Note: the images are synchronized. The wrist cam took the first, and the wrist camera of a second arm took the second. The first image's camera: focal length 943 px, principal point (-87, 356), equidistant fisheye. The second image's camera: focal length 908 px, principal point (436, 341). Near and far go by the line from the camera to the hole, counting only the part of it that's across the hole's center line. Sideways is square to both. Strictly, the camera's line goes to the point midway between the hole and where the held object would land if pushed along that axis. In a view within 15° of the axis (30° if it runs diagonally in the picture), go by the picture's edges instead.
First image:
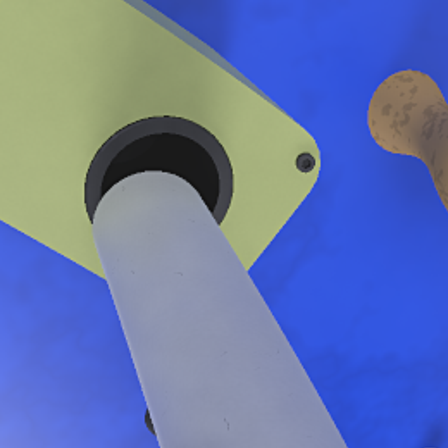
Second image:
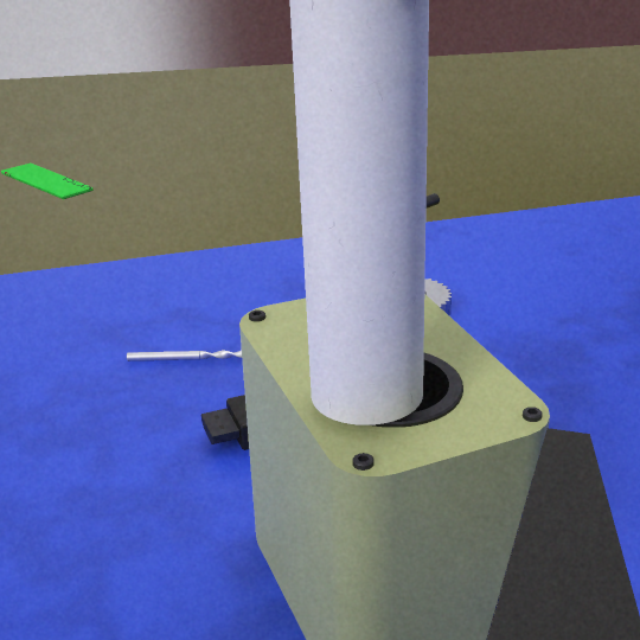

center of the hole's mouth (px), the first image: (160, 191)
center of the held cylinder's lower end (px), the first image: (150, 226)
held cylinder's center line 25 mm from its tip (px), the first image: (176, 282)
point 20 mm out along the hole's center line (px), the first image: (185, 233)
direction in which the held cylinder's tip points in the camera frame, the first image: [0.02, -0.53, 0.85]
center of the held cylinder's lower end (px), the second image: (367, 393)
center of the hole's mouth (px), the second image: (393, 382)
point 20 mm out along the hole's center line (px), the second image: (394, 302)
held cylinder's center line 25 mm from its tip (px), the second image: (365, 289)
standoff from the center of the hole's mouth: 0 mm
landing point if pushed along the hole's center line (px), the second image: (367, 395)
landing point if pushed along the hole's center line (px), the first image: (149, 225)
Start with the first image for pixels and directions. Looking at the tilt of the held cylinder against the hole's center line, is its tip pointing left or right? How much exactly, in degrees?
1° right
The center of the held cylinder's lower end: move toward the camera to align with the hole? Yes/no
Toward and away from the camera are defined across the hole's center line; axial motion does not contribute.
yes
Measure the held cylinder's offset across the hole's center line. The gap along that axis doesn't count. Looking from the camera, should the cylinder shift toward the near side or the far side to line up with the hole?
Near side
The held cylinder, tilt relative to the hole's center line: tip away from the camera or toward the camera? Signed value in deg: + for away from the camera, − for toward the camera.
1
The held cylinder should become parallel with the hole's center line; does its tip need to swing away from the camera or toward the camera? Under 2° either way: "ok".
ok
